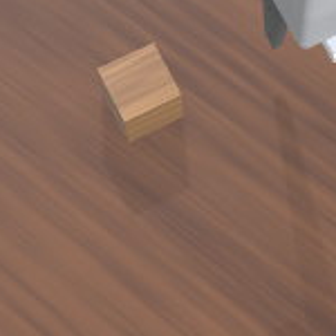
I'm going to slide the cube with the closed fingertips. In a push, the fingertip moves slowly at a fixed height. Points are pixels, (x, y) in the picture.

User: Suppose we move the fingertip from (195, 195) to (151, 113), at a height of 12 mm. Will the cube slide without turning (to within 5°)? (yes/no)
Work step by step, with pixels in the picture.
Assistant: In the picture, it goes mostly up.
The center of mass is at (140, 93).
The push's line passes through the center of mass.
Pushing up, through the center of mass, slides it with almost no turn.
Answer: yes
